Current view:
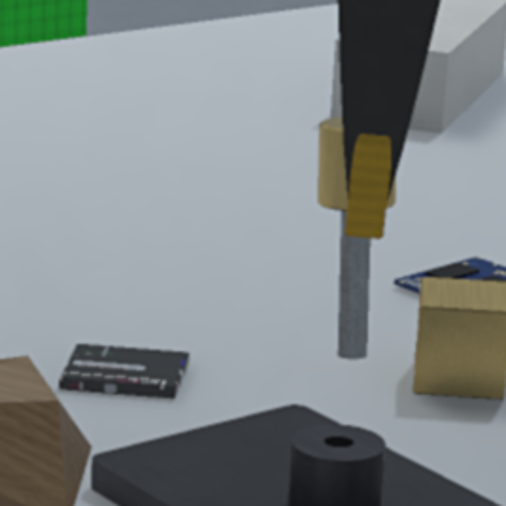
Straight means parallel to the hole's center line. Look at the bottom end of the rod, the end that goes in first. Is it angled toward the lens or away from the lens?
toward

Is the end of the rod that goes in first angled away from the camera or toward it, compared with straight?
toward

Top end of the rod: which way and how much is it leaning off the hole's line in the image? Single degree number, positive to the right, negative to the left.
-2°

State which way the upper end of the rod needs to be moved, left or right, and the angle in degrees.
Right, 2 degrees

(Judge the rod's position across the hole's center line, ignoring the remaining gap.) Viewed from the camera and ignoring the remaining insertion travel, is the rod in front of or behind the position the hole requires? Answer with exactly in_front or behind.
behind

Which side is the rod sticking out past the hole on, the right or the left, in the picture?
right

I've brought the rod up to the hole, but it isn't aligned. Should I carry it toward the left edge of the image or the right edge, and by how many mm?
The left edge, 1.6 mm

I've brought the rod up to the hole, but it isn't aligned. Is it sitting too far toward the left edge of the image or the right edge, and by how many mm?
The right edge, 1.6 mm
